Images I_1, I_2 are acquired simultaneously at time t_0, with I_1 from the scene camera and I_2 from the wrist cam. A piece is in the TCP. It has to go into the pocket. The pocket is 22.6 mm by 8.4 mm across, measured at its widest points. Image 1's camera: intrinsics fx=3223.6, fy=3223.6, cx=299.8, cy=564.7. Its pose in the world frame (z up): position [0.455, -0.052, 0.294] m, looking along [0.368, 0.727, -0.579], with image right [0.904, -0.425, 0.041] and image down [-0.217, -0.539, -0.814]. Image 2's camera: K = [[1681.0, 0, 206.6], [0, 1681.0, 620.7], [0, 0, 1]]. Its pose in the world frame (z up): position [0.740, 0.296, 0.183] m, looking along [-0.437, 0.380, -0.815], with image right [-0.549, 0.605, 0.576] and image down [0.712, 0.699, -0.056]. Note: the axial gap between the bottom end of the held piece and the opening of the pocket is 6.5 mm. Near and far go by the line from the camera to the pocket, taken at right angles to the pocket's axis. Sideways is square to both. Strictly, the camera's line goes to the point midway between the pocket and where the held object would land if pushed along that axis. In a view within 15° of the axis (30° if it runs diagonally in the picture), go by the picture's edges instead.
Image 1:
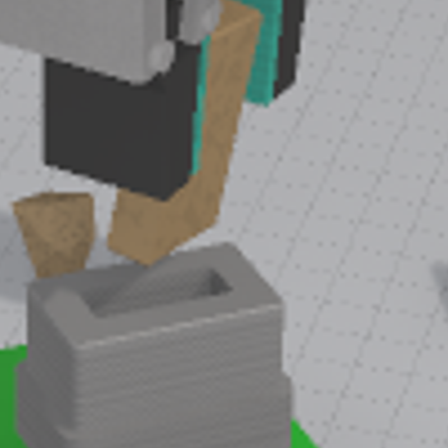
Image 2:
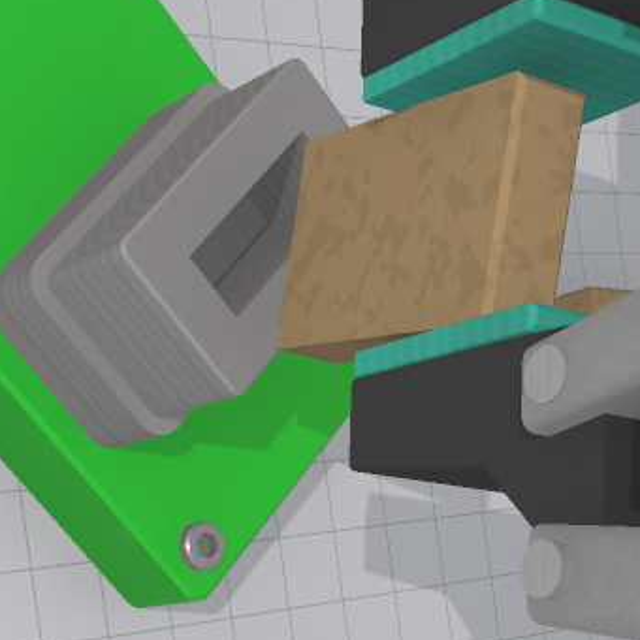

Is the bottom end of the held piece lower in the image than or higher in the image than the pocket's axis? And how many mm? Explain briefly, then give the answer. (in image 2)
Tip at (318, 254), pocket at (270, 222)
Gap along the axis ≈ 6.5 mm
Pushed straight in, it lands at (280, 268)
Its miss has a component of 46.8 px toward the bottom of the picture
Scale that way ≈ 9.39 px/mm
Offset = 46.8 / 9.39 = 5.0 mm
Answer: 5.0 mm lower

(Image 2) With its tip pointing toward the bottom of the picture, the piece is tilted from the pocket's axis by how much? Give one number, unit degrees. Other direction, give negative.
-4

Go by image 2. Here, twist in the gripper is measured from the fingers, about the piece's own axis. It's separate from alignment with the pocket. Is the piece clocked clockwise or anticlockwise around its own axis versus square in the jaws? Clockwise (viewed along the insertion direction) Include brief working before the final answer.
Across its tip, its midline runs from (304, 351) to (333, 158)
Square in the fingers, that would run from (309, 352) to (327, 156)
So it's rolled about 4° clockwise
Answer: Clockwise

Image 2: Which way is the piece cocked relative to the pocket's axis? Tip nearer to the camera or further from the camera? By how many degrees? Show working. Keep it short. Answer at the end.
If it were straight, the piece would be seen about 42° from end-on
It's seen about 32° from end-on
Its rear end leans 42 - 32 = 10° nearer to the camera, so its tip points further from the camera
Answer: 10° further

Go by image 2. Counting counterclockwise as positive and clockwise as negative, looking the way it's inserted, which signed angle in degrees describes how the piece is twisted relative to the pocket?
37°

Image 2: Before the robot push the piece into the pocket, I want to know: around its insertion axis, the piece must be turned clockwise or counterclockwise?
Clockwise
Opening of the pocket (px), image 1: (155, 292)
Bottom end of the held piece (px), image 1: (161, 239)
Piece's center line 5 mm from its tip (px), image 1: (167, 209)
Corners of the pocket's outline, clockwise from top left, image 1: (76, 292), (211, 265), (234, 291), (97, 319)
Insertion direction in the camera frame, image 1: [-0.04, 0.81, 0.58]
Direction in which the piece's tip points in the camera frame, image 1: [-0.21, 0.84, 0.50]
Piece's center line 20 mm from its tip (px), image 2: (427, 230)
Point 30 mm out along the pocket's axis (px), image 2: (464, 142)
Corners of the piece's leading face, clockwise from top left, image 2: (307, 150), (357, 165), (329, 356), (278, 345)
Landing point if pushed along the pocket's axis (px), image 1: (160, 275)
